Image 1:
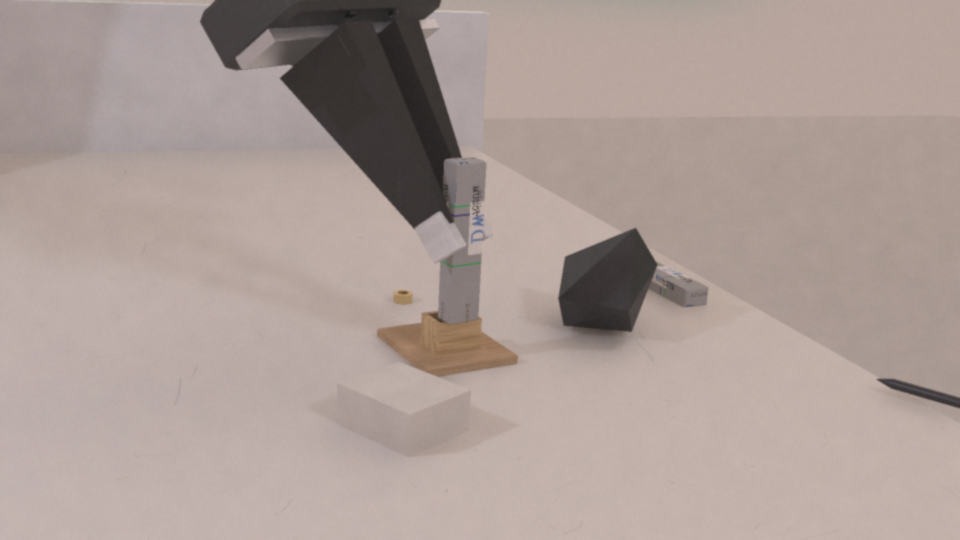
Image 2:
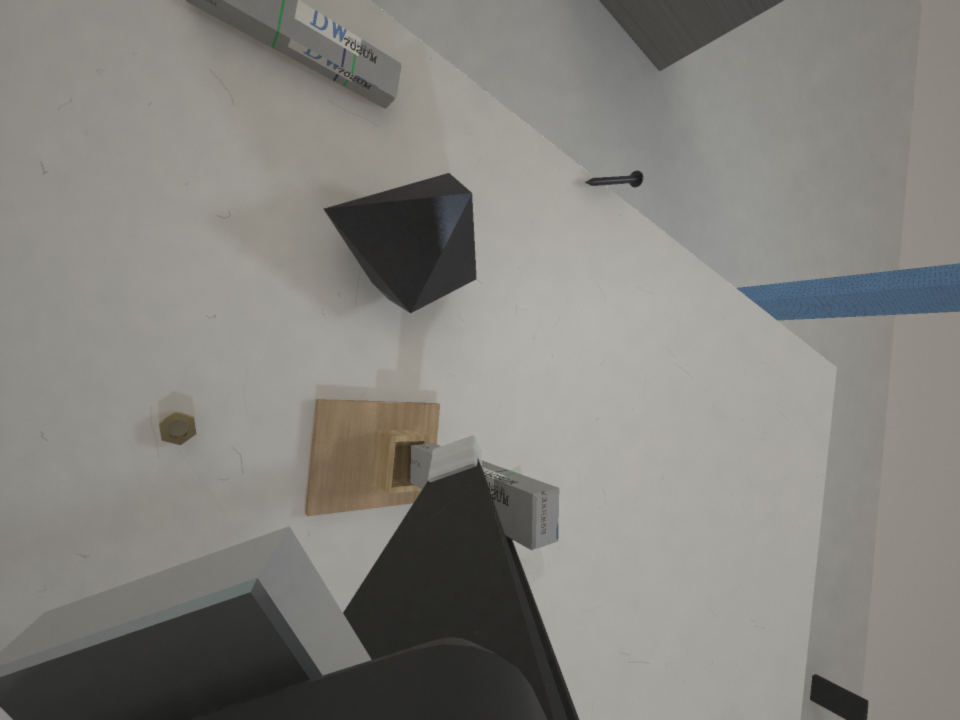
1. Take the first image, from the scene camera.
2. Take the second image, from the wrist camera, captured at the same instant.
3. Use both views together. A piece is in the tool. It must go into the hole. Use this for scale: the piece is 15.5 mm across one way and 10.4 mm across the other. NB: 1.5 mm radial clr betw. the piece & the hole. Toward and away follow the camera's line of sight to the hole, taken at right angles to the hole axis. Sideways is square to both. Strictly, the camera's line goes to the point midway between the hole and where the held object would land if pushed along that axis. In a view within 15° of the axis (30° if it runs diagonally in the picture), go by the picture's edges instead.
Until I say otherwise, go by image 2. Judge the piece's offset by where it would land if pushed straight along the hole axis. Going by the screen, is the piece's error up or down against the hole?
The error is up on the screen.
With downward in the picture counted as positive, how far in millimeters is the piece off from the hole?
-2.6 mm
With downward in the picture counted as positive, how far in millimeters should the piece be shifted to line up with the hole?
+2.6 mm
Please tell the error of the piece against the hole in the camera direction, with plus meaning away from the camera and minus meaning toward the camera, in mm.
+5.1 mm
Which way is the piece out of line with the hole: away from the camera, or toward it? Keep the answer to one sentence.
It is out of line away from the camera.
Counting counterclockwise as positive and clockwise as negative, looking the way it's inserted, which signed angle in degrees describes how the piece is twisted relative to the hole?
5°
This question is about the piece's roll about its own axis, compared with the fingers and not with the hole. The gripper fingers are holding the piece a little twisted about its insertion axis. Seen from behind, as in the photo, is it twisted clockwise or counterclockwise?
Clockwise
